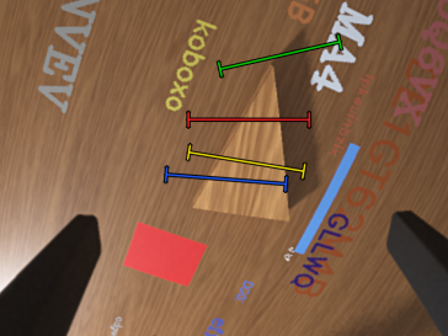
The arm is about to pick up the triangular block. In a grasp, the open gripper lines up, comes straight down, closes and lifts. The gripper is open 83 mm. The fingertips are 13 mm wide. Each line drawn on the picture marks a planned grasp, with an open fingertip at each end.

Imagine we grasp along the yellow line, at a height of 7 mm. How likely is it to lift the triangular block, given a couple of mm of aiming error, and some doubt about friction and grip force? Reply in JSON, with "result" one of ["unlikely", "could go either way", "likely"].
{"result": "likely"}
